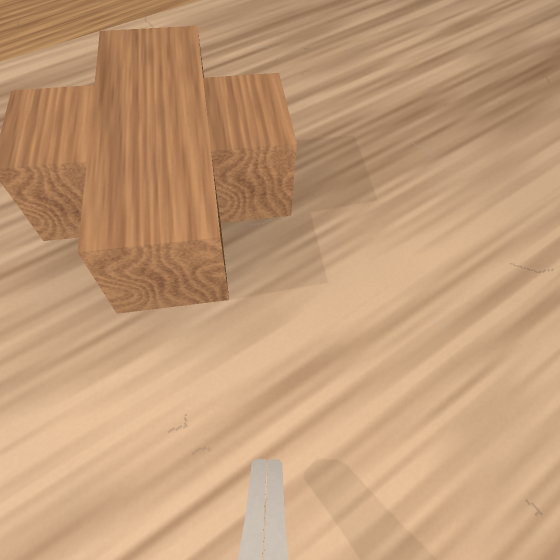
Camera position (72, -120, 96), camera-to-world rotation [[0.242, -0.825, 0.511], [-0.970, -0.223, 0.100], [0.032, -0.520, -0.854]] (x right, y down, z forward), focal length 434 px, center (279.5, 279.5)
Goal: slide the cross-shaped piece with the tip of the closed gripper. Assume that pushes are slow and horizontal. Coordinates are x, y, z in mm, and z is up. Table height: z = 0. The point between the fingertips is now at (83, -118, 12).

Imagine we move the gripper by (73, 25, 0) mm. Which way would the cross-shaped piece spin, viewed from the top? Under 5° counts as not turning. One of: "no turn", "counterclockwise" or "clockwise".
counterclockwise

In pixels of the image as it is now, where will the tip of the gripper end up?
(248, 163)

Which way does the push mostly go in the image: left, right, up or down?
up
